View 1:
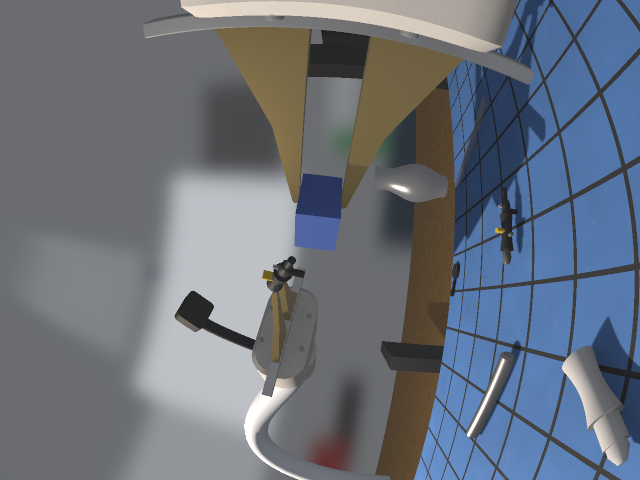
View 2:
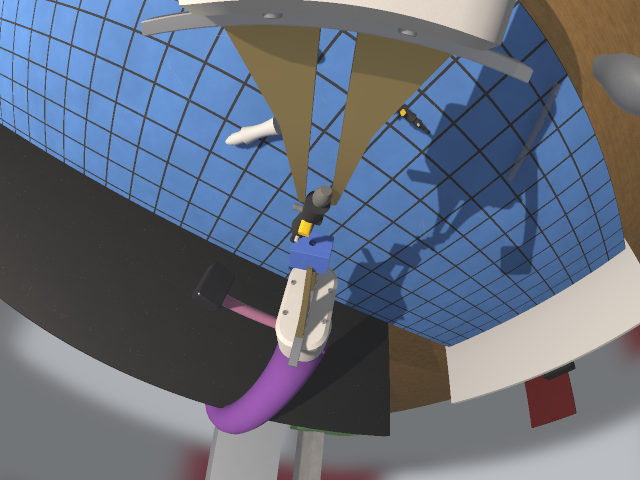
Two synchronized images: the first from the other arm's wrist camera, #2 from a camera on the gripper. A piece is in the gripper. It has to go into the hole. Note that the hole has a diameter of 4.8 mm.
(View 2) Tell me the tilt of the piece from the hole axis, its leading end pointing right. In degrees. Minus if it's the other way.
-12
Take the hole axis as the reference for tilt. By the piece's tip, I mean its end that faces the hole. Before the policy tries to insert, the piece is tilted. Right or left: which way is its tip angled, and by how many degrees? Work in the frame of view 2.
Left, 12 degrees
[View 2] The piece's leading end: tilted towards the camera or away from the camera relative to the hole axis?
away
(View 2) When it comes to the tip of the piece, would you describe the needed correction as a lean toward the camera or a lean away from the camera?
Toward
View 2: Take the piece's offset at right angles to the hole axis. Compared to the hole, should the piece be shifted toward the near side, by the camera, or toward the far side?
Toward the far side, 8.9 mm.
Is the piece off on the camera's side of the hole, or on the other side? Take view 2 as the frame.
the camera's side
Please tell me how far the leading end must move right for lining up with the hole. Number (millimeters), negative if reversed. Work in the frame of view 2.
12.9
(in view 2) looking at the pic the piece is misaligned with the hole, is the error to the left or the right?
to the left
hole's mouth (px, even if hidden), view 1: [317, 227]
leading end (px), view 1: [291, 260]
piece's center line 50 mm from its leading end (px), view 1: [276, 281]
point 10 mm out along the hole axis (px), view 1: [315, 240]
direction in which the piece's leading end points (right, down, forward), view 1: [0.32, -0.33, -0.89]
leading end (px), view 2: [293, 239]
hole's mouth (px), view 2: [312, 242]
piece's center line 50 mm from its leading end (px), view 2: [314, 207]
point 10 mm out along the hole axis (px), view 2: [313, 234]
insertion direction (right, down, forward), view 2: [-0.10, 0.57, 0.82]
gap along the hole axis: 14.8 mm
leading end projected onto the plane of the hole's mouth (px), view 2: [293, 252]
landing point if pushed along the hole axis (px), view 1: [292, 242]
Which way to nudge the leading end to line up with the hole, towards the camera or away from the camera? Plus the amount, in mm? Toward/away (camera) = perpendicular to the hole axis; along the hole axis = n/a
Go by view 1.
away, 10.4 mm
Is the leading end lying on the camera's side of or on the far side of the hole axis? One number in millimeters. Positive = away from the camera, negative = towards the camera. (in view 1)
-10.4
